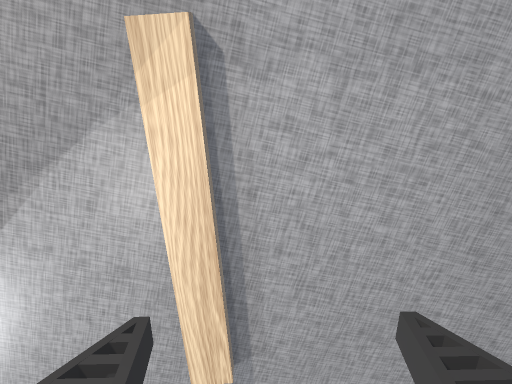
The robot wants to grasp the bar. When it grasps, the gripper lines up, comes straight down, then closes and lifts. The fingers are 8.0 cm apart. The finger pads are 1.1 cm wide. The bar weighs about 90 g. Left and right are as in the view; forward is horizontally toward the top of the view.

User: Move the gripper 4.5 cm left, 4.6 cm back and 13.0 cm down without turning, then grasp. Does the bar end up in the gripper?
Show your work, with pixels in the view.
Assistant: Open fingertips: (135, 243) and (254, 241)
Their height above the table: 0.9 cm
Way in: clear.
The fingers overlap it by 0.8 cm from their tips.
Width at the pads: 3.3 cm
Once gripped, the pads press on it head-on.
Weight: about 90 g
Center of mass: (191, 231), 0.8 cm horizontally from the middle of where it's gripped
The pads can hold that.
Answer: Yes
